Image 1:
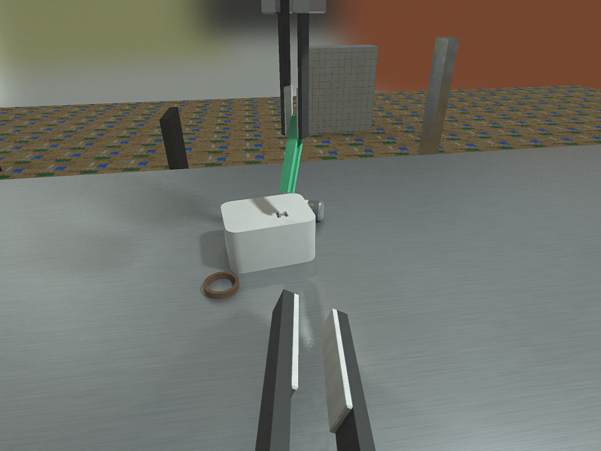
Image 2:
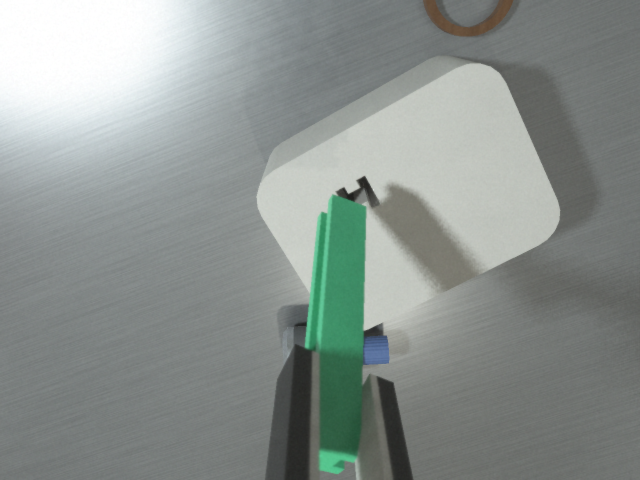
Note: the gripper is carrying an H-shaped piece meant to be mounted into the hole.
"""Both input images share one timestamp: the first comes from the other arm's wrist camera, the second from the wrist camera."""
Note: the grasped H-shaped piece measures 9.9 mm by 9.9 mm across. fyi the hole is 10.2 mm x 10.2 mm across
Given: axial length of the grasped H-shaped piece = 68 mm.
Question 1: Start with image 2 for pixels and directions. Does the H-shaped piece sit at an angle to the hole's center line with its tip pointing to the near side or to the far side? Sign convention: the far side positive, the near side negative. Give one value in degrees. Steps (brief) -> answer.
If it were straight, the H-shaped piece would be seen about 18° from end-on
It's seen about 46° from end-on
Its tail end leans 46 - 18 = 28° to the far side, so its tip points to the near side
Final answer: -28
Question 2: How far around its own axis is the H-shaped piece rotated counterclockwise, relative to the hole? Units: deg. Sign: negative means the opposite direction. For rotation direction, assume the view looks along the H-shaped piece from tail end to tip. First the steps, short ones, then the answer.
Across its tip, its midline runs from (326, 205) to (356, 216)
Matched to the hole, that would run from (333, 200) to (349, 221)
So it's rolled about 36° counterclockwise
Final answer: 36
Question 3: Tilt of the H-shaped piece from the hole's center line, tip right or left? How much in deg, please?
Right, 9°
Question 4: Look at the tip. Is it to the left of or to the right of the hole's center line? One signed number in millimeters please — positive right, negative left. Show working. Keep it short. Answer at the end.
Tip at (341, 210), hole at (358, 197)
Gap along the axis ≈ 24.6 mm
Pushed straight in, it lands at (338, 186)
Its miss has a component of 17.3 px left
Scale that way ≈ 3.25 px/mm
Offset = 17.3 / 3.25 = 5.3 mm
Final answer: -5.3
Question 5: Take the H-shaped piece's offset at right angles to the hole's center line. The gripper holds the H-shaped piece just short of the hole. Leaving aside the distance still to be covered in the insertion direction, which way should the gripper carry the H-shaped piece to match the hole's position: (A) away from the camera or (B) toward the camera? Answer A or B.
A
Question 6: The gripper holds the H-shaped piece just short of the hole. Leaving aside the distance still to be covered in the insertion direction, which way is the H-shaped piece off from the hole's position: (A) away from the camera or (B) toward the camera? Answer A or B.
B
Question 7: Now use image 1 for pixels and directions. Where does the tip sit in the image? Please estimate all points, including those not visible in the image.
(286, 192)
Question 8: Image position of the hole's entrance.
(281, 214)
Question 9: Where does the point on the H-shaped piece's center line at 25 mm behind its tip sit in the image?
(291, 164)
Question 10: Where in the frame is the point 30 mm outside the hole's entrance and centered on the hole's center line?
(280, 184)
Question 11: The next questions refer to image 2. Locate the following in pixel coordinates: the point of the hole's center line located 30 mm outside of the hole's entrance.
(365, 229)
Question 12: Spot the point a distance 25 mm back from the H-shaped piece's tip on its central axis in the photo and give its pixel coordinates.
(337, 285)
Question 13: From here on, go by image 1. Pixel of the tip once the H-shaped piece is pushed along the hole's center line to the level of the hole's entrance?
(287, 216)
